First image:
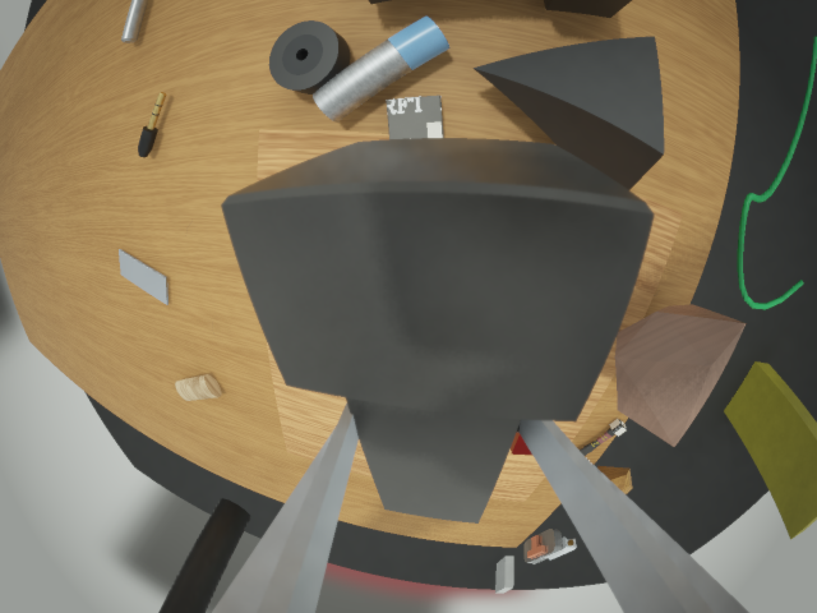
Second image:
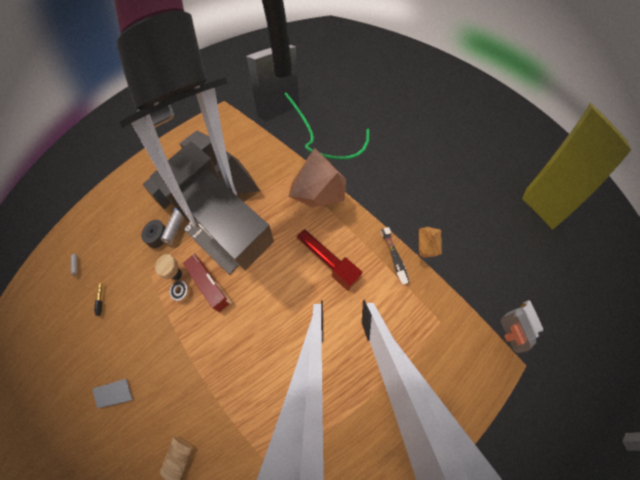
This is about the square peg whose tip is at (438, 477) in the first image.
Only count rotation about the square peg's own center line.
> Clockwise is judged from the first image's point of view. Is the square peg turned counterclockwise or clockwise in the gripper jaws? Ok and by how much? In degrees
Clockwise, 13 deg
